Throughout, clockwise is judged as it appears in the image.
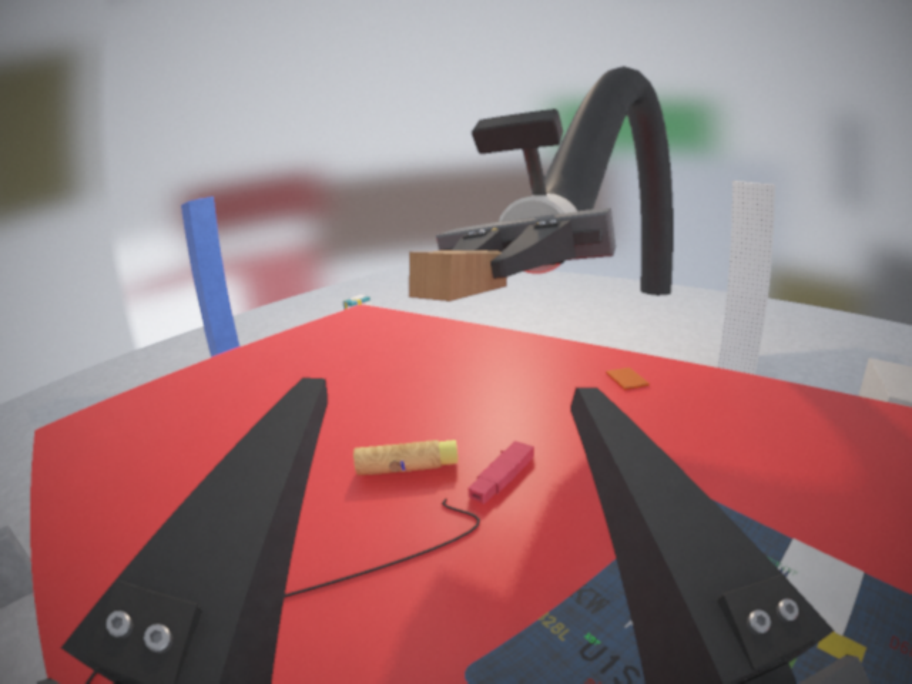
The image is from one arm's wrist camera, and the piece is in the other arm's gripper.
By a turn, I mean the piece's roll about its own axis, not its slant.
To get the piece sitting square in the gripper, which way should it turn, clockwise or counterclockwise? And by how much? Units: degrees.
10° counterclockwise
